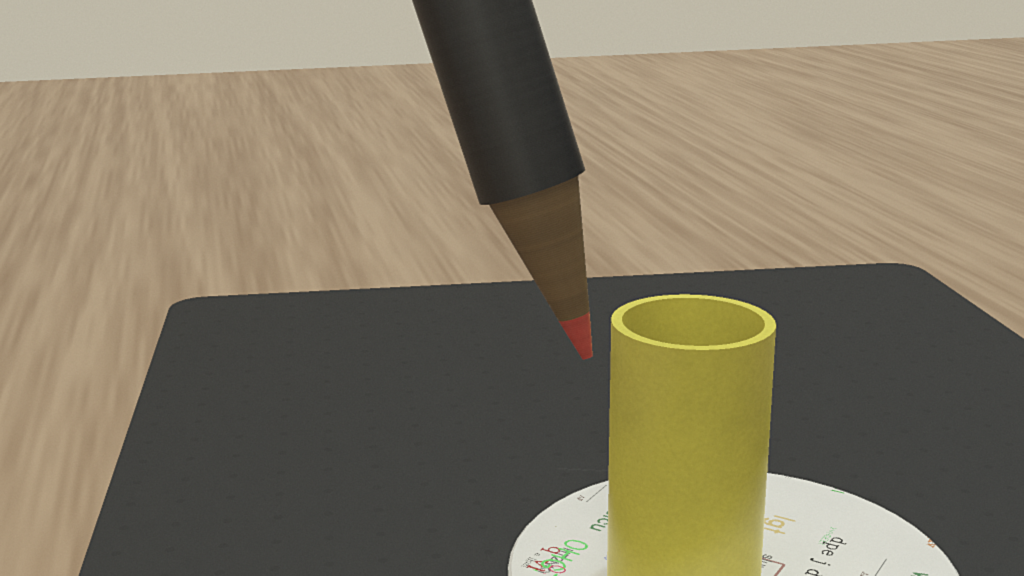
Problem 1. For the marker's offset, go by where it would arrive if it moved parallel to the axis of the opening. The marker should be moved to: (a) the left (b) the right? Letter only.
b
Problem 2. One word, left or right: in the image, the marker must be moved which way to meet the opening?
right
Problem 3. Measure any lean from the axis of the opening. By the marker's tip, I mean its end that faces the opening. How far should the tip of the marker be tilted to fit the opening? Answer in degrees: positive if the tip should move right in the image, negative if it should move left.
-18°
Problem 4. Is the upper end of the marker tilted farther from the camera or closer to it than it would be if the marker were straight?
farther
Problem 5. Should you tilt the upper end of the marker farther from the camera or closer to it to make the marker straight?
closer
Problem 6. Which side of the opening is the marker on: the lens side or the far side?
the lens side
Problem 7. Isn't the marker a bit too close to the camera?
Yes
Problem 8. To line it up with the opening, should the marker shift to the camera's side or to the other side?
the other side
